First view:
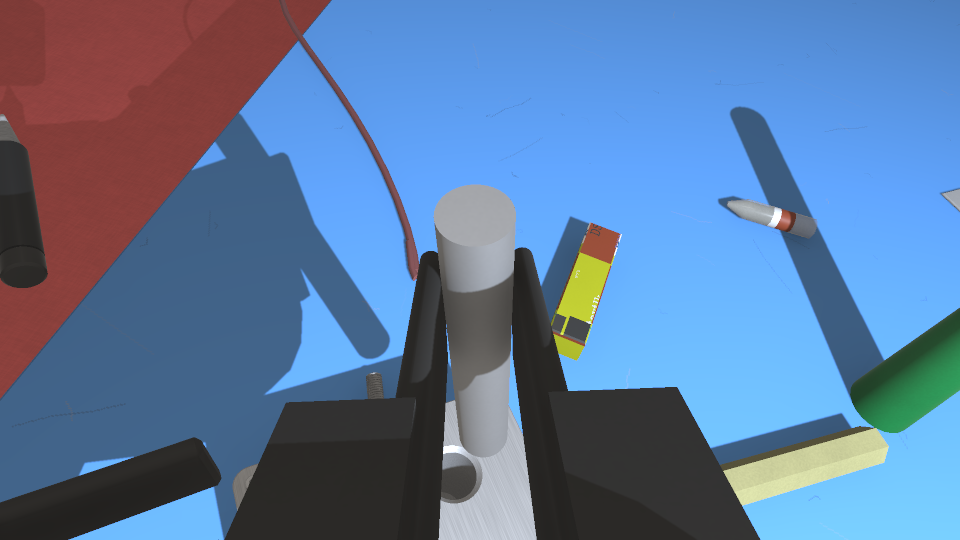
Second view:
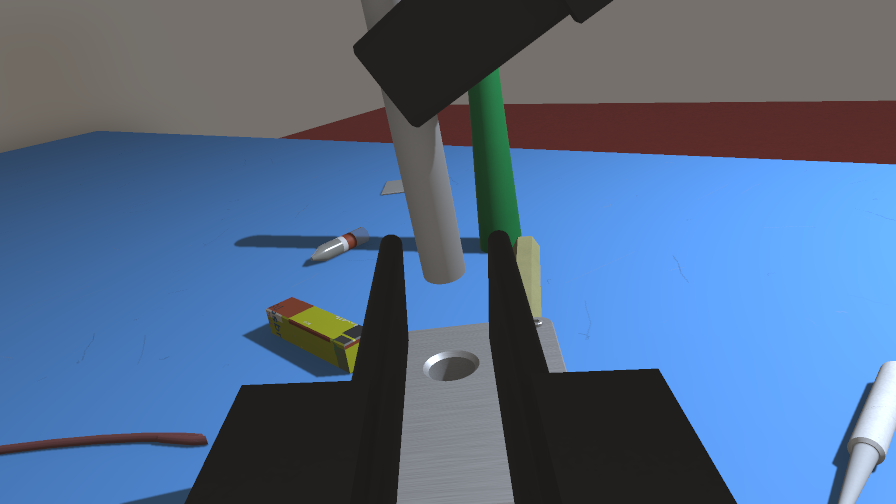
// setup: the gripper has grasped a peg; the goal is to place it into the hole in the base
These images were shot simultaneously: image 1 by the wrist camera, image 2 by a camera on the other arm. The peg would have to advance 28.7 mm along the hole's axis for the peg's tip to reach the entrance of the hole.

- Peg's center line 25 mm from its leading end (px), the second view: [428, 195]
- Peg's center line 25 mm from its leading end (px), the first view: [481, 390]
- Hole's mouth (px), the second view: [451, 365]
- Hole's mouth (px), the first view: [453, 473]
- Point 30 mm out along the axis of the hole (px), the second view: [437, 274]
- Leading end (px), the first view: [483, 433]
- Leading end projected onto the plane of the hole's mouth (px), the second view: [456, 357]
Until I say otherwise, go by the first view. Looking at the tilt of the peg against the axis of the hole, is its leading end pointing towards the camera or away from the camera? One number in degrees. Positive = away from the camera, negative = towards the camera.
5
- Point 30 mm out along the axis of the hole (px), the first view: [467, 430]
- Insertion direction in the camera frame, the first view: [-0.15, 0.61, 0.78]
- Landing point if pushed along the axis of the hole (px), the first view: [468, 474]
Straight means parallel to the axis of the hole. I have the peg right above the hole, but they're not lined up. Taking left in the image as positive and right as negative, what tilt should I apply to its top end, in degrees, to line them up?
-9°
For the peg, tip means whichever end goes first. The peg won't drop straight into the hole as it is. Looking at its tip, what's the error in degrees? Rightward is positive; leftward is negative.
+9°
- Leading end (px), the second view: [444, 271]
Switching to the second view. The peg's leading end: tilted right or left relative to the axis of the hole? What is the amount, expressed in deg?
3° right
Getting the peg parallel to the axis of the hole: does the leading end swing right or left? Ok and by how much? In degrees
3° left
